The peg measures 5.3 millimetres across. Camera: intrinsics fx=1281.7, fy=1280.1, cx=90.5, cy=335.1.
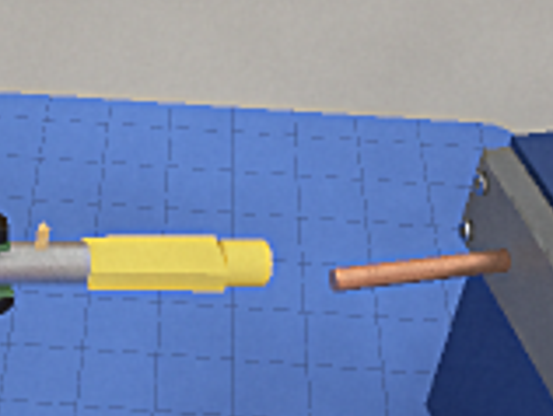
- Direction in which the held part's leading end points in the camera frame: [0.97, -0.02, 0.25]
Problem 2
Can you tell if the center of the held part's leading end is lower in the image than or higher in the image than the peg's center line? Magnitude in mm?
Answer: Higher, 5.6 mm
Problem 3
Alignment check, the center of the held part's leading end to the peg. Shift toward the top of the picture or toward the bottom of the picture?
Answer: Down
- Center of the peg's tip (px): (333, 280)
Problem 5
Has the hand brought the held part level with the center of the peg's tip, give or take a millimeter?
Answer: No
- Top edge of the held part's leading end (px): (263, 240)
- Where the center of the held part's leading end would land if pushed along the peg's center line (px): (328, 255)
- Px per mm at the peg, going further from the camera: 1.5
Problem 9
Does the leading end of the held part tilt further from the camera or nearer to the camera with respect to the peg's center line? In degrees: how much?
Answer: Further, 5.8°
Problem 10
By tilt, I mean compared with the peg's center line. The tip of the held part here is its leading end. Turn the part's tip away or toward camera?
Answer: toward
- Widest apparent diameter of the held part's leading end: 45 px
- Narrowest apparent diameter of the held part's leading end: 17 px
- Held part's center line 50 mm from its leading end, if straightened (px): (39, 288)
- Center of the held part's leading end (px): (263, 263)
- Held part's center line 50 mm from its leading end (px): (42, 263)
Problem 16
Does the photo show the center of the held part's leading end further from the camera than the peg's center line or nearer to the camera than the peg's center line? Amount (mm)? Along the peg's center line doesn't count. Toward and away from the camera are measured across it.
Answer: Hard to tell from this view: probably between 6.0 mm nearer and 4.0 mm further. I'd look again from closer, or from another side.
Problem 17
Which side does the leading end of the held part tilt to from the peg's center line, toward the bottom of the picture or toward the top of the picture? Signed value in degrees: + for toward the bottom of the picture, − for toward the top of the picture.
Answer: +6.0
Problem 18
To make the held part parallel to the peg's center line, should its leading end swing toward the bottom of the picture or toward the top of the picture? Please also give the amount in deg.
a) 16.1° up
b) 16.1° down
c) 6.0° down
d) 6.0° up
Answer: d
